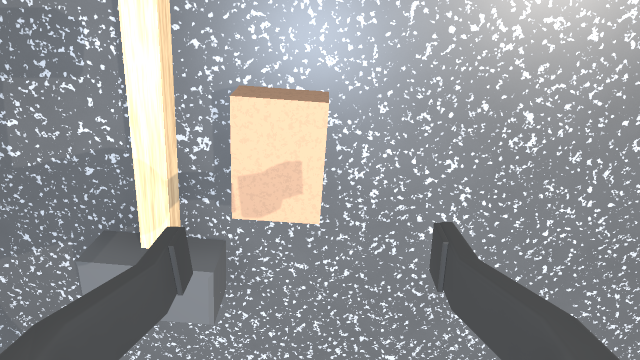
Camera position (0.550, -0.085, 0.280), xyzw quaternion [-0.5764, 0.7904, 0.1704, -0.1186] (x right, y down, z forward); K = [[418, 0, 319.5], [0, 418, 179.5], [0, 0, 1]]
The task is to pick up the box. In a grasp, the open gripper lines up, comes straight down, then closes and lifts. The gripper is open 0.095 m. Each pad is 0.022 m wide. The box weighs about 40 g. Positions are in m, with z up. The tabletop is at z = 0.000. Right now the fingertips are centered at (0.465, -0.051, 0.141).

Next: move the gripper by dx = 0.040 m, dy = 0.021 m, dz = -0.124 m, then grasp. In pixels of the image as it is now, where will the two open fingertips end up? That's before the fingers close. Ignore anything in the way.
(189, 99) and (338, 96)

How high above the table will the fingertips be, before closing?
0.017 m

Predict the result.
It's held firmly, and lifts cleanly.

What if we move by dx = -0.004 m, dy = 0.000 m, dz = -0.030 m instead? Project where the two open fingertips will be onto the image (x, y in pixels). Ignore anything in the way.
(212, 221) and (417, 217)

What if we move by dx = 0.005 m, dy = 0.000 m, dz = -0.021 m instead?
(198, 213) and (417, 210)

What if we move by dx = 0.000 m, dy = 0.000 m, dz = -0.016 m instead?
(200, 229) and (422, 225)

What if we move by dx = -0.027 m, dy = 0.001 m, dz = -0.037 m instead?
(232, 253) and (423, 251)

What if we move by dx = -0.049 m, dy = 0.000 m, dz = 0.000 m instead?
(237, 339) and (454, 337)

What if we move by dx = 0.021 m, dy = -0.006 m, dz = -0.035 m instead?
(205, 165) and (416, 161)

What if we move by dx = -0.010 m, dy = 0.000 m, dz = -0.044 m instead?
(223, 216) and (414, 213)

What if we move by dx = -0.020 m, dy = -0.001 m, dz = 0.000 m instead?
(213, 288) and (444, 284)
